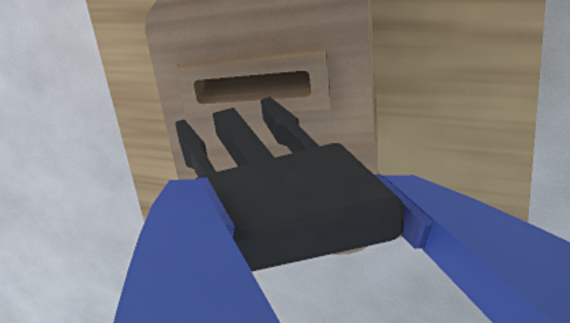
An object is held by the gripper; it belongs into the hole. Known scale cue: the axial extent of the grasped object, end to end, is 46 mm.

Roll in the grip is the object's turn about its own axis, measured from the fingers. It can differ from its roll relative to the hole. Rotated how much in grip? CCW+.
+15°
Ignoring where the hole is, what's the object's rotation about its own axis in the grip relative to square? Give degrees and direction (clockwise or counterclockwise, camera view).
15° counterclockwise
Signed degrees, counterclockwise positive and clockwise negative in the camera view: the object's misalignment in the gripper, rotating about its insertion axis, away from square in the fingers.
15°
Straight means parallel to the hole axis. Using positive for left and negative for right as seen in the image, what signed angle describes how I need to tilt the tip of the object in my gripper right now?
-24°
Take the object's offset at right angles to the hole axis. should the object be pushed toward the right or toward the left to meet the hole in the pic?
toward the right
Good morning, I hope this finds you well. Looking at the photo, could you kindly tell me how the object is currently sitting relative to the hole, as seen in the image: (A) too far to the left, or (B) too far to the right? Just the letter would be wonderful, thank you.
A
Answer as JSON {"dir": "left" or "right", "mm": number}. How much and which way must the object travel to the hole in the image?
{"dir": "right", "mm": 3.1}
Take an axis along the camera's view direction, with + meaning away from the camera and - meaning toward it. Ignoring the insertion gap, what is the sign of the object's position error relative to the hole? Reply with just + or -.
+
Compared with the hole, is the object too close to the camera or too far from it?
Too far
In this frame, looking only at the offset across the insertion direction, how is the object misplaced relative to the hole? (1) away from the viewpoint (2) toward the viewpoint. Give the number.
1
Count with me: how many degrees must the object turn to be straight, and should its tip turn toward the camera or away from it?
12 degrees, toward the camera.
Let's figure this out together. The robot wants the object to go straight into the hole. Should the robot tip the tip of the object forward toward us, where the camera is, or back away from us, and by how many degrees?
Forward toward us, 12 degrees.
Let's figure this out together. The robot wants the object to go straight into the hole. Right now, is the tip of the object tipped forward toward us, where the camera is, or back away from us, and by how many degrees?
Back away from us, 12 degrees.
